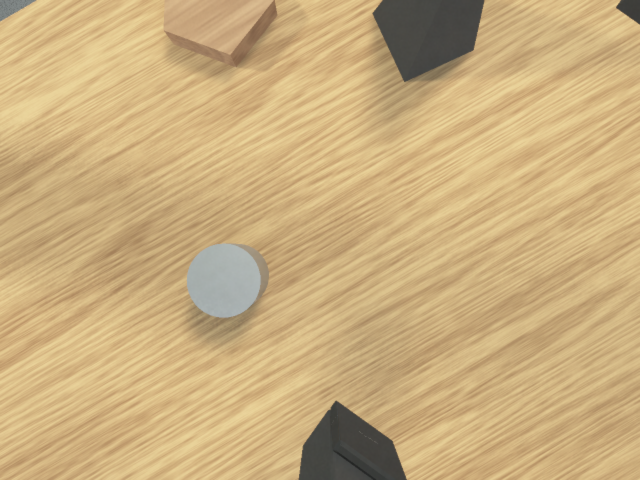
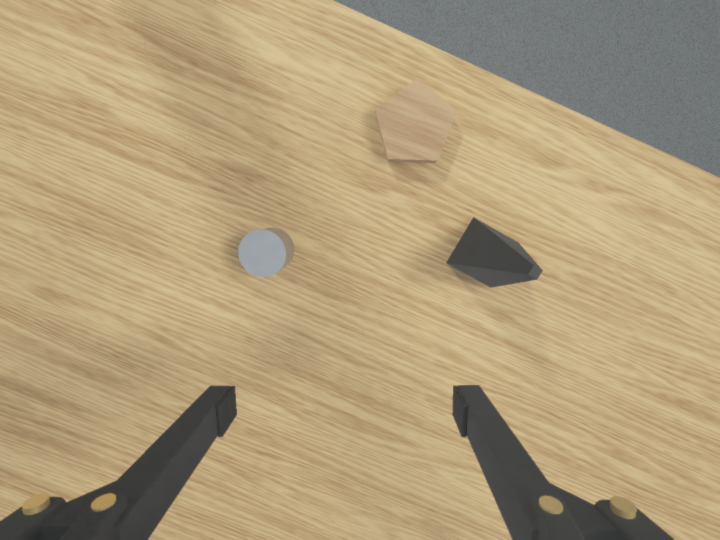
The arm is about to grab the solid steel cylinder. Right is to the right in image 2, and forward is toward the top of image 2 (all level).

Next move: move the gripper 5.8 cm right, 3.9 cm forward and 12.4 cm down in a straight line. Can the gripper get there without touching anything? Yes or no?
No
